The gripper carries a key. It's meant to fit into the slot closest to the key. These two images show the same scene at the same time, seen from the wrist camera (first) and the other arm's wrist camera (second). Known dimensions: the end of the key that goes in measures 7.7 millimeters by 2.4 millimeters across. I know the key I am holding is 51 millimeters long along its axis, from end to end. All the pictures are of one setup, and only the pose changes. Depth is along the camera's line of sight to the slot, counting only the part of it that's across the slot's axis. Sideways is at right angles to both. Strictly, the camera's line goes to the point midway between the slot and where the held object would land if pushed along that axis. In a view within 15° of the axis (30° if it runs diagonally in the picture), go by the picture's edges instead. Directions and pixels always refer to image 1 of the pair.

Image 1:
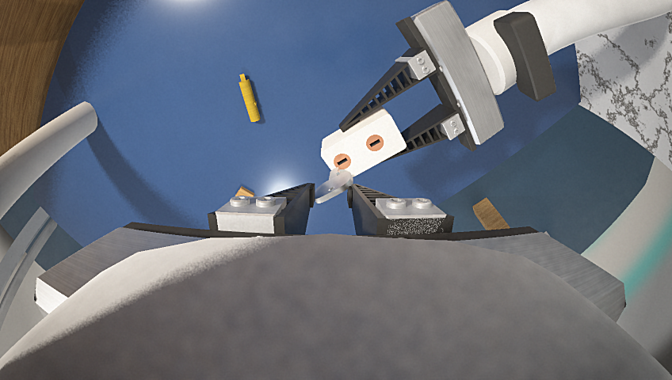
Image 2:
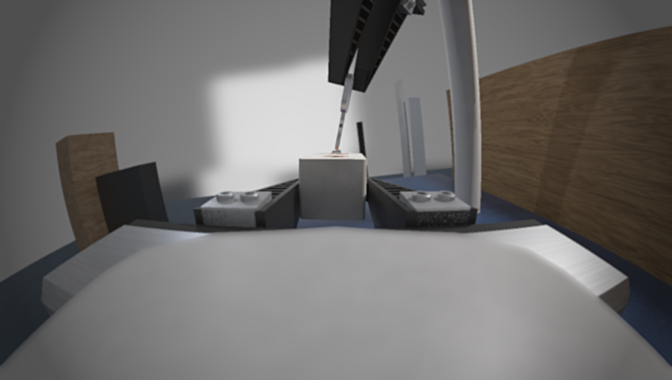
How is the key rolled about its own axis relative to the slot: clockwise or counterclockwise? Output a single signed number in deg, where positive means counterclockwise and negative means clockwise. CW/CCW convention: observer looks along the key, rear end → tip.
-2

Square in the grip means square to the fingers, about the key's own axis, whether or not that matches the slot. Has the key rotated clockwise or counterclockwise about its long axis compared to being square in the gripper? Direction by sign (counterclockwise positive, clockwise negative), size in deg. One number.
+31

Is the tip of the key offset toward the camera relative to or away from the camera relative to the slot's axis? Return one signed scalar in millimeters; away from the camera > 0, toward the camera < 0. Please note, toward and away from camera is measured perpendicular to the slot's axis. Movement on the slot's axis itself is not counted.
+5.1

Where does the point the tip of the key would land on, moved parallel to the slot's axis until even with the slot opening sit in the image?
[335, 167]

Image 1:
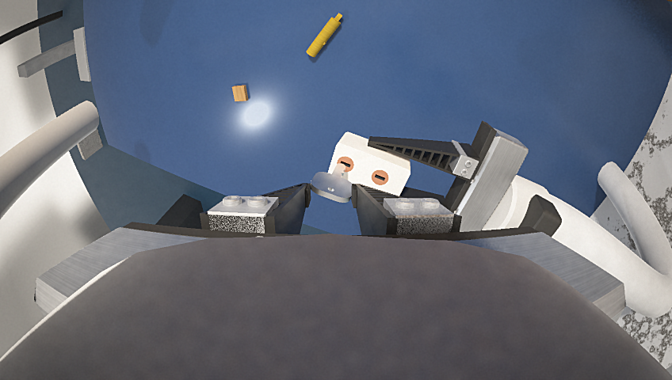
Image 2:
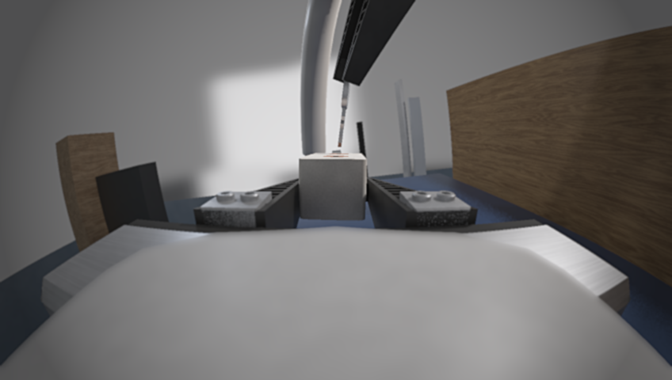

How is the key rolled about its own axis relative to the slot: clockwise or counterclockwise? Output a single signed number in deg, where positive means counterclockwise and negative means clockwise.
0

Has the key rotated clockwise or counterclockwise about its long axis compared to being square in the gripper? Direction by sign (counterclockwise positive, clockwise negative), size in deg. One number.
-16

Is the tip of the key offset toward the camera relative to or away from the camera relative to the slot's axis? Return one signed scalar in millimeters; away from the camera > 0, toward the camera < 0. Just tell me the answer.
-0.2

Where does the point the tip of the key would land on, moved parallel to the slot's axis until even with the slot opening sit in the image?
[343, 162]
